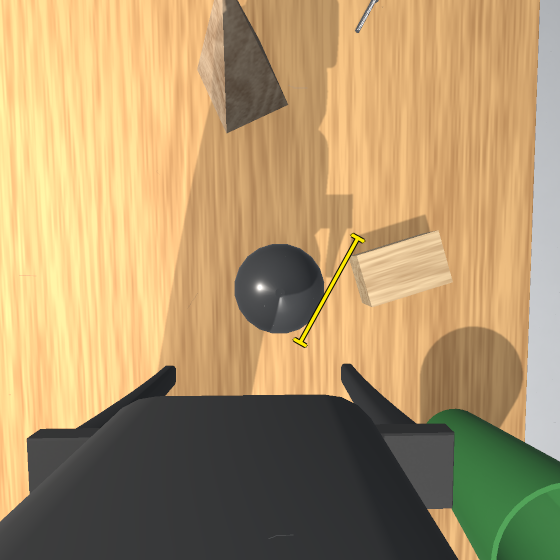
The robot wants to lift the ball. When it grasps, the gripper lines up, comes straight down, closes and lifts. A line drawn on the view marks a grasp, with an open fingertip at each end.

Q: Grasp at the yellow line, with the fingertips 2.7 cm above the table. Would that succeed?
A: No
